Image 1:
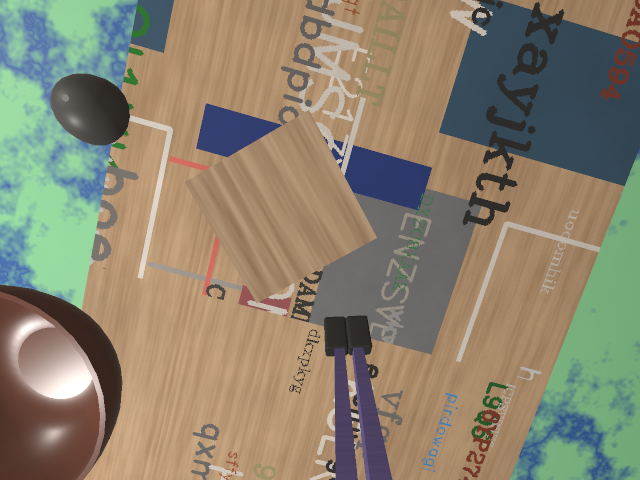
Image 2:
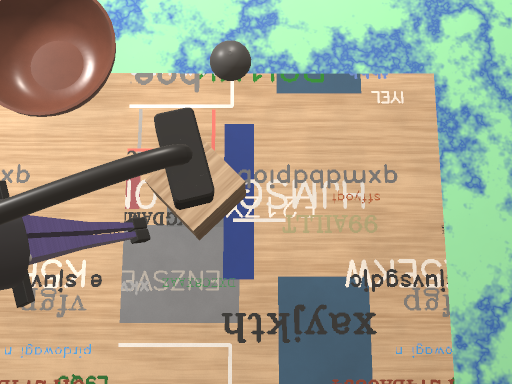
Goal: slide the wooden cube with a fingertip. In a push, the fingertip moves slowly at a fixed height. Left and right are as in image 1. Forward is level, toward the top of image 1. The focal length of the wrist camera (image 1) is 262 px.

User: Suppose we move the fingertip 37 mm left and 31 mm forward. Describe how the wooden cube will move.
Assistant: It slides, and turns clockwise by about 25° (seen from above).

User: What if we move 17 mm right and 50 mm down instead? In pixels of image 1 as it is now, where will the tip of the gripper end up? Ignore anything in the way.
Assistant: (362, 290)

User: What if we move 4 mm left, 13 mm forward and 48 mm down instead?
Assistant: (332, 271)

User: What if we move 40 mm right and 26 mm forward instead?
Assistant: (430, 269)

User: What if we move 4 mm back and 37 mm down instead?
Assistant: (340, 302)

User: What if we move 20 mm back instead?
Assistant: (344, 359)

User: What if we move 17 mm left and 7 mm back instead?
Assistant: (309, 335)

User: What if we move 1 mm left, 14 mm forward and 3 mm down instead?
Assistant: (342, 290)

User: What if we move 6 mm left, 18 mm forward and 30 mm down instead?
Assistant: (330, 271)
